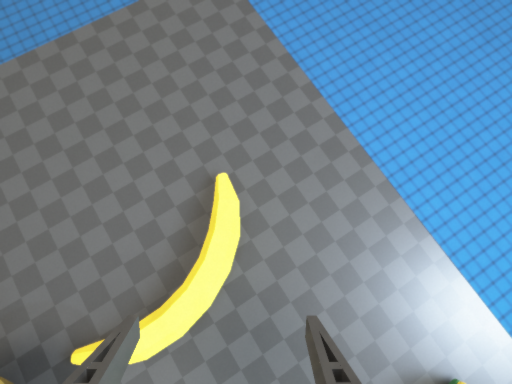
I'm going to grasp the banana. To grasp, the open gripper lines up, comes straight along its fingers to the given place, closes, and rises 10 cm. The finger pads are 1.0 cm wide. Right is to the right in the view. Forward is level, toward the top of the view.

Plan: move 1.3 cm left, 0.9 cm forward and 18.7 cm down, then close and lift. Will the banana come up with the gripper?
No
